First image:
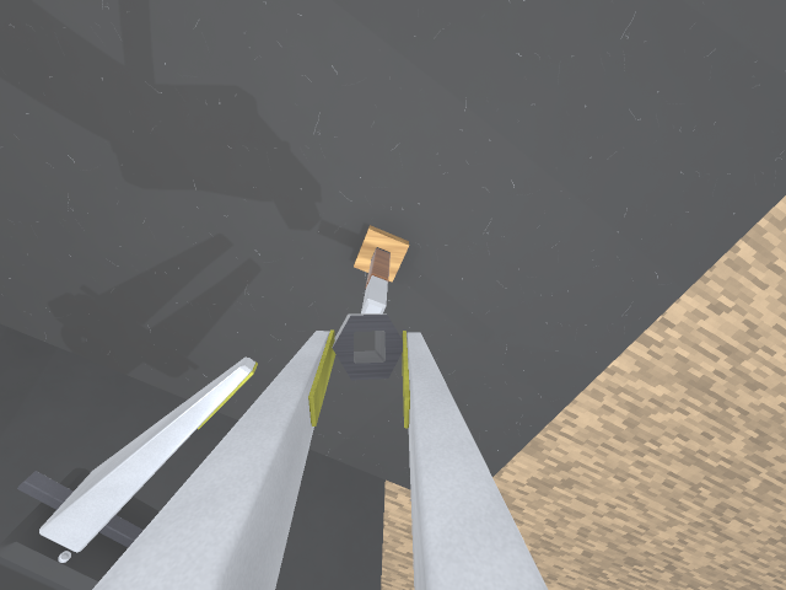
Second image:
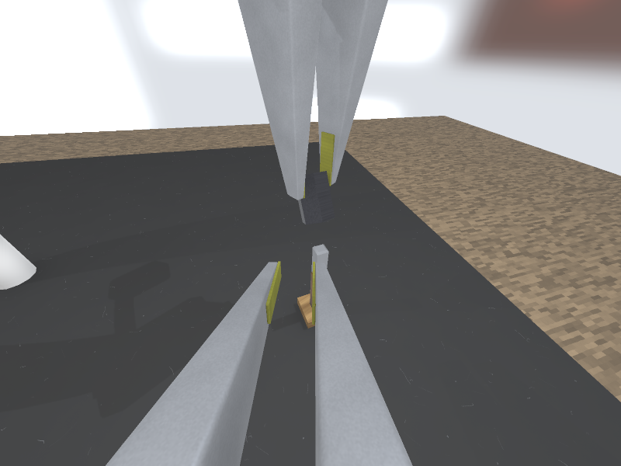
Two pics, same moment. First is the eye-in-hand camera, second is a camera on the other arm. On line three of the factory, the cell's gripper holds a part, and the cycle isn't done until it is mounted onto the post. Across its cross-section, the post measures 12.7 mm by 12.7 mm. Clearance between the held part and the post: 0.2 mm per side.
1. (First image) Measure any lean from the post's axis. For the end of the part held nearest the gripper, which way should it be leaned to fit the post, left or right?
left
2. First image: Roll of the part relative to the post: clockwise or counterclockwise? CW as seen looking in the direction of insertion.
counterclockwise
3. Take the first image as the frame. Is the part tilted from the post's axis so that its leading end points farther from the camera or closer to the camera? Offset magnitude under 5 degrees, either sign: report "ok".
farther
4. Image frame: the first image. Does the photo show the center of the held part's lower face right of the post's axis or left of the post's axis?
left
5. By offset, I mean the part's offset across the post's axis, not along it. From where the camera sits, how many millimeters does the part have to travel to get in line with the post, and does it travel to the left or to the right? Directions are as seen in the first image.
3.4 mm, to the right
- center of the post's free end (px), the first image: [373, 311]
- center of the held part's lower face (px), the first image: [362, 338]
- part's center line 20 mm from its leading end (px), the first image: [365, 342]
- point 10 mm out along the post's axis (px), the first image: [372, 319]
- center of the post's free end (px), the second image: [320, 248]
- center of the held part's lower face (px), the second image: [318, 220]
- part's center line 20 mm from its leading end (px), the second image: [314, 198]
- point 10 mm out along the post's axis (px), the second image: [321, 240]
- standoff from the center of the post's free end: 34.6 mm
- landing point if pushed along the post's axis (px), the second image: [316, 248]
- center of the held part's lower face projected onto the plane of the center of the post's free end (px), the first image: [368, 307]
